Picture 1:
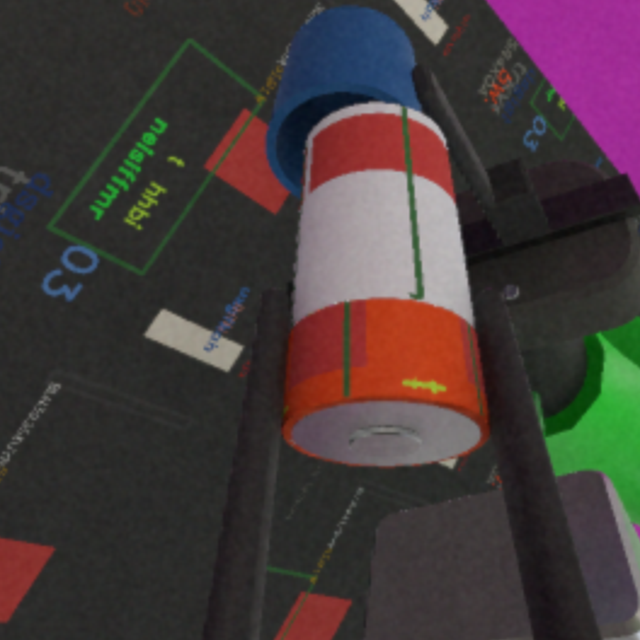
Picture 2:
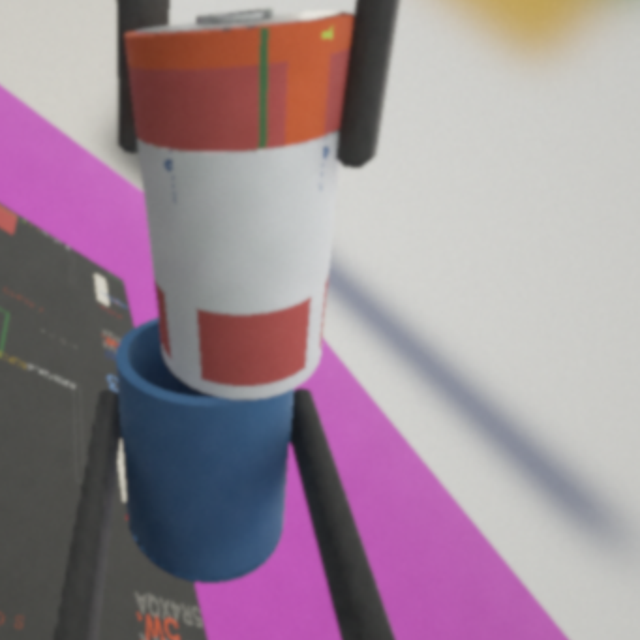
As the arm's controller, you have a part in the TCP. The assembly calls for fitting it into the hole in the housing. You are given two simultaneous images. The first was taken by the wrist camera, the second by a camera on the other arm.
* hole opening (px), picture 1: (344, 151)
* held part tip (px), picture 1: (375, 153)
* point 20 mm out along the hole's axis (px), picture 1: (340, 208)
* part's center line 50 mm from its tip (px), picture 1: (382, 367)
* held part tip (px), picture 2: (238, 340)
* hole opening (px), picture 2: (204, 349)
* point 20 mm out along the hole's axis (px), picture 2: (204, 263)
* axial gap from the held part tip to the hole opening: 0.0029 m
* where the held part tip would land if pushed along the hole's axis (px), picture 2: (238, 353)
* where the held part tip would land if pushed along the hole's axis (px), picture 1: (375, 146)

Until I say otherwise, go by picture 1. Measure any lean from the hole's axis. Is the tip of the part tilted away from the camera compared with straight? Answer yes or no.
no

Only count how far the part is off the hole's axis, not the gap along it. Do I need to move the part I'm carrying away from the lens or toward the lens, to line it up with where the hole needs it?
I need to move it away from the lens.

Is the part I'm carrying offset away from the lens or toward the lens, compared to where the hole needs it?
It's offset toward the lens.

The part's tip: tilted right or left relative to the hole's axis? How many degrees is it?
left, 2°

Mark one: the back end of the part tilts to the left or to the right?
right

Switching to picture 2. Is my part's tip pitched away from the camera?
Yes.
